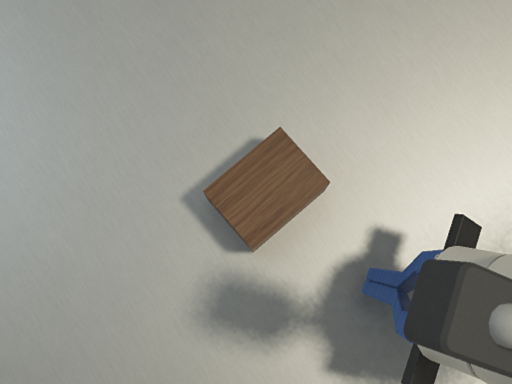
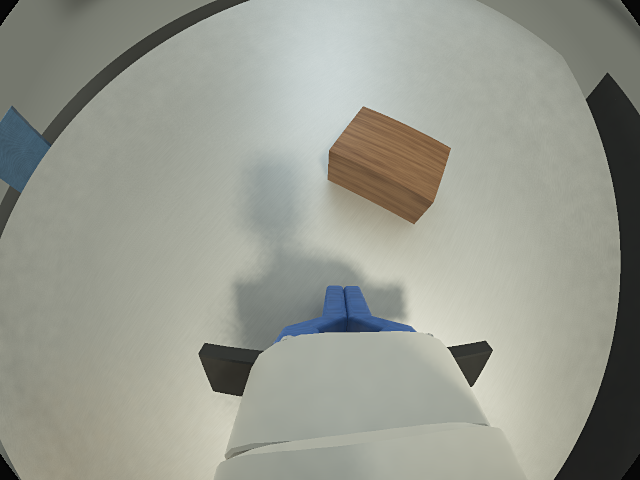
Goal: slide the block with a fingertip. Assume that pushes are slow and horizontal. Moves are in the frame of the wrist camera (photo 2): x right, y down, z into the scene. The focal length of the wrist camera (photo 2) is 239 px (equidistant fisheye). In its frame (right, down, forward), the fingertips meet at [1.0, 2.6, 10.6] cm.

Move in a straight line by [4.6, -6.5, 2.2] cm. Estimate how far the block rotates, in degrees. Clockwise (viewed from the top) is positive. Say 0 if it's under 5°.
-40
